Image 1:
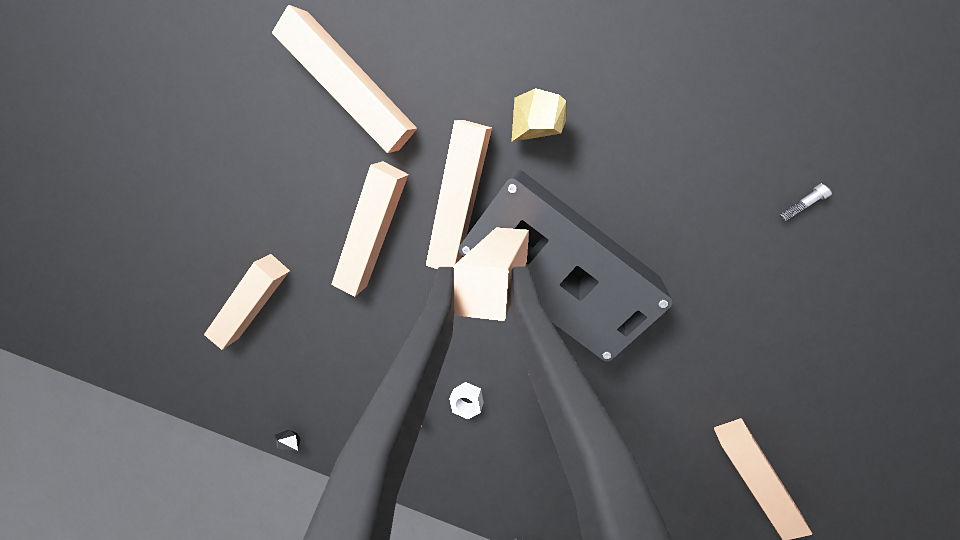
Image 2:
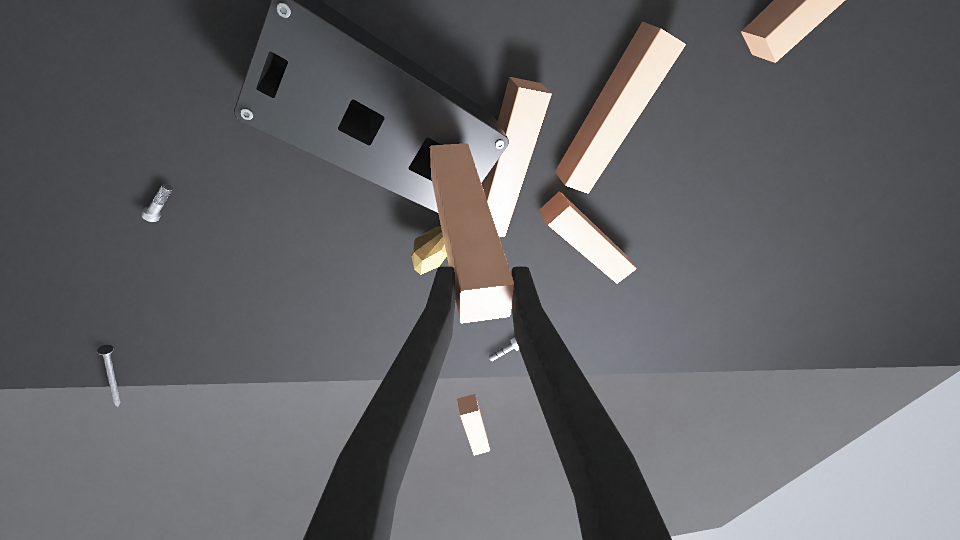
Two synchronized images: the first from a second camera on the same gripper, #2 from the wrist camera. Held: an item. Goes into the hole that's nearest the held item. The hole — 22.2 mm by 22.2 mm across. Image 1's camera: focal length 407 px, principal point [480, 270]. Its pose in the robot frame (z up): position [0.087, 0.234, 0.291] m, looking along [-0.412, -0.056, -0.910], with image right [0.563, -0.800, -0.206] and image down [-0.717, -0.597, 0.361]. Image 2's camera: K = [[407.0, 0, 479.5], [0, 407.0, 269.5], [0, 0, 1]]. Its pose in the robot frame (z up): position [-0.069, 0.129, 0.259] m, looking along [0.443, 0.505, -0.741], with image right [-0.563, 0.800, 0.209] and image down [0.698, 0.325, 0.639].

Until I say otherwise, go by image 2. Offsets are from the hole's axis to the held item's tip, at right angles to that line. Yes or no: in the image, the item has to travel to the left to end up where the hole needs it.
Yes

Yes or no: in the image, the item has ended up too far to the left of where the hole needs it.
No

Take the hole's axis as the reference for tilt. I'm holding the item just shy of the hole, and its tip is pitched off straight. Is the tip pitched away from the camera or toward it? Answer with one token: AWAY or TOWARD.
TOWARD

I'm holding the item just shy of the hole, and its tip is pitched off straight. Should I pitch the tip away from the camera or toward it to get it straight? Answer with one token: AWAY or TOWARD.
AWAY

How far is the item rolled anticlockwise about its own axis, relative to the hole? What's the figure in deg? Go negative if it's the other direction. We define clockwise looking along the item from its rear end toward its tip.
34

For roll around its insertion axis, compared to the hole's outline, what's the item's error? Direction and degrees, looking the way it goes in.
Counterclockwise 34°
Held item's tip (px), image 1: [511, 245]
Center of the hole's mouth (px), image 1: [525, 242]
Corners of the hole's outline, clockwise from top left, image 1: [521, 219], [549, 240], [528, 265], [501, 245]
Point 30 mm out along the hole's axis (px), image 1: [519, 258]
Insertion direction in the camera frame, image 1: [0.21, -0.36, 0.91]
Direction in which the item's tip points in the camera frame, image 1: [0.19, -0.24, 0.95]
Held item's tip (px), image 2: [449, 161]
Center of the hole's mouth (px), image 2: [433, 162]
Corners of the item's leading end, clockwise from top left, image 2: [429, 145], [468, 143], [467, 175], [431, 178]
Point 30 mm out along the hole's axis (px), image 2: [441, 187]
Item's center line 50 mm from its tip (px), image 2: [464, 217]
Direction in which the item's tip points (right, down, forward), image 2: [-0.19, -0.73, 0.65]
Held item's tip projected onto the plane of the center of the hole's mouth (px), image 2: [448, 158]
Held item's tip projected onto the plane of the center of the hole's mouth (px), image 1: [511, 243]

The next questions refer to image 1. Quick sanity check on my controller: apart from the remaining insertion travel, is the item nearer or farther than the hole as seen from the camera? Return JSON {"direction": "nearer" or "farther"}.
{"direction": "farther"}
